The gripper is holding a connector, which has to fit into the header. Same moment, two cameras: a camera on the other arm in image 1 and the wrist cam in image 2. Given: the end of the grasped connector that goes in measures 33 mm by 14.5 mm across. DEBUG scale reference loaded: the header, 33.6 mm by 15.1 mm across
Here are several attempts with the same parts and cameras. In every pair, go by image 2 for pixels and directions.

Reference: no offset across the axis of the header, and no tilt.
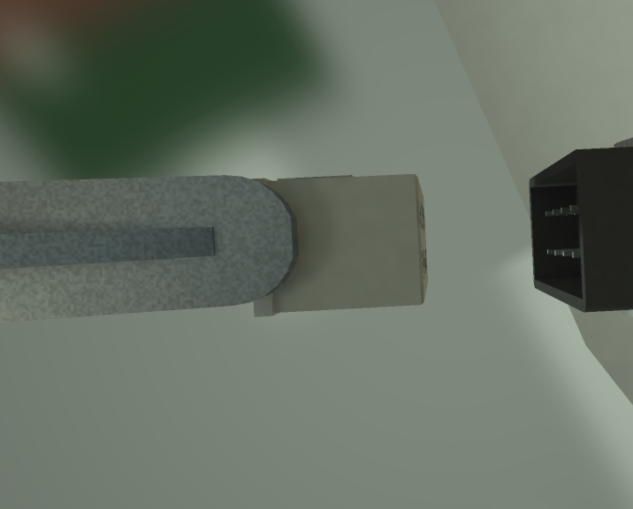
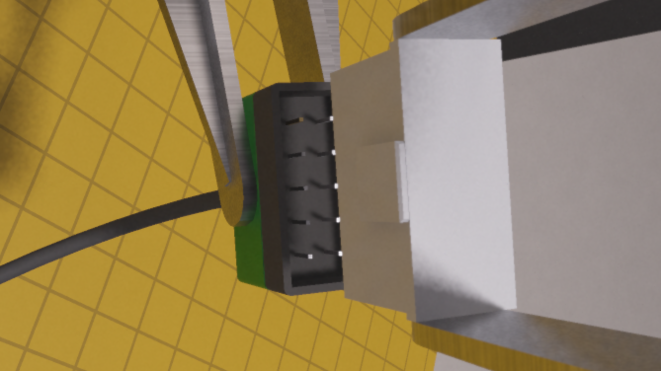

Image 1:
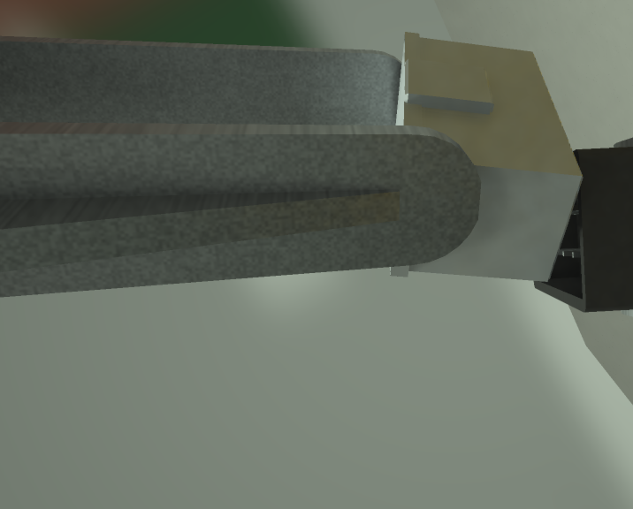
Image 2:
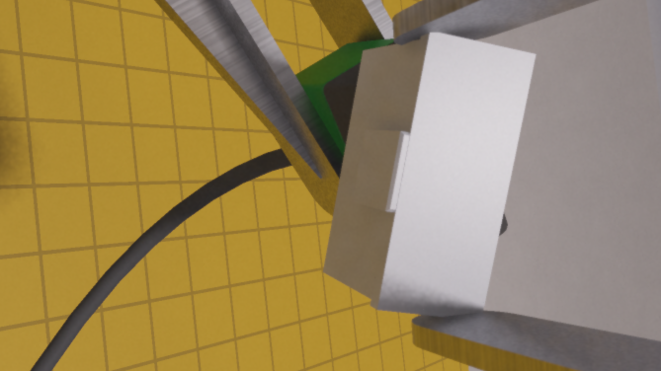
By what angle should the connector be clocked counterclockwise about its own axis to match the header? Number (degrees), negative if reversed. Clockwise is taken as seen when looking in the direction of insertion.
38
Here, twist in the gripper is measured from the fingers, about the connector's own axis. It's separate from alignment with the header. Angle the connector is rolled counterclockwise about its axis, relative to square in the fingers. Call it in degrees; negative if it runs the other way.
-12
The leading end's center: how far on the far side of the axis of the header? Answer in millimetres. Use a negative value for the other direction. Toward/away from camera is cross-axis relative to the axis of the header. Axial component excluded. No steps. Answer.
-10.9
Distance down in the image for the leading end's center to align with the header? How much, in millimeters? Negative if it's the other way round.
-2.3
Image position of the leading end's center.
(385,170)
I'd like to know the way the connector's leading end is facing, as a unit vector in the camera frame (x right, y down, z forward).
[-0.23, -0.13, 0.96]
